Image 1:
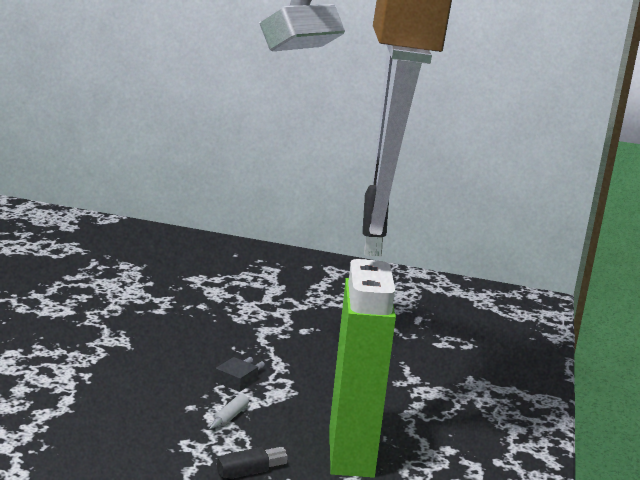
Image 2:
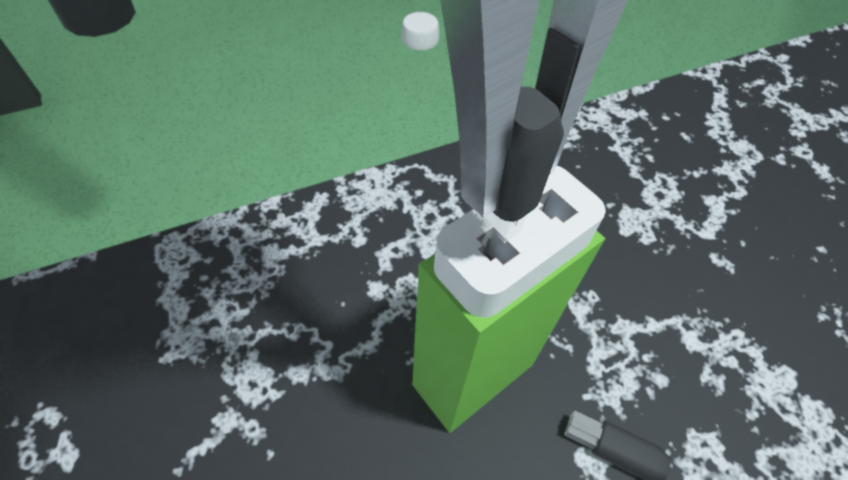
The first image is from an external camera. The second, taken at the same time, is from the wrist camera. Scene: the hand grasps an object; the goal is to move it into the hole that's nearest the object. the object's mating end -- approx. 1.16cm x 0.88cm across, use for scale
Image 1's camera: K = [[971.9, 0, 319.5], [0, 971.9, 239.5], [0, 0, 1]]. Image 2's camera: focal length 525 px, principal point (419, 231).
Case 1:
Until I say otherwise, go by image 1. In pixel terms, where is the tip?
(372, 254)
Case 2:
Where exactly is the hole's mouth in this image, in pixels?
(369, 268)
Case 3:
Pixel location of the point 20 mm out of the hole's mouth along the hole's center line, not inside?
(372, 241)
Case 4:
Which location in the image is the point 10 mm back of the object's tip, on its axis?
(373, 241)
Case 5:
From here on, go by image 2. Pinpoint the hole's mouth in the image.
(498, 245)
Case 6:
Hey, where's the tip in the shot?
(499, 224)
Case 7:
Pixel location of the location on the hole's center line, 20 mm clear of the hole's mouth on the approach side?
(509, 206)
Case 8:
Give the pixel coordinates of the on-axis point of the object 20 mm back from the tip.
(509, 184)
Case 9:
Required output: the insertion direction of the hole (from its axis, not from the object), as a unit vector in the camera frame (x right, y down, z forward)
[-0.03, 0.57, 0.82]
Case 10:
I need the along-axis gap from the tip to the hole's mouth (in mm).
10.2 mm
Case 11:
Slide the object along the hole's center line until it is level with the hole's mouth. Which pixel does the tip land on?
(494, 242)
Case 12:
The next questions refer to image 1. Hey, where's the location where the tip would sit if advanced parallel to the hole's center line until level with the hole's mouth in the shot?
(371, 268)
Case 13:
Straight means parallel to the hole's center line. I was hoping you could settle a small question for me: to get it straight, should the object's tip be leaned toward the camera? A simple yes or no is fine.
No
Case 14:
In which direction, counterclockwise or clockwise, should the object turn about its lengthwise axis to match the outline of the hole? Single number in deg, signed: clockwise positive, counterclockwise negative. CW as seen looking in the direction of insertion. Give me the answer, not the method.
0
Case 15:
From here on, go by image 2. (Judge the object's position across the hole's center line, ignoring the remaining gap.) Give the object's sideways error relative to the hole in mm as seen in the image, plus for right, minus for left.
-1.4 mm
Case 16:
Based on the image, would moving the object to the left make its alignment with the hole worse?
Yes
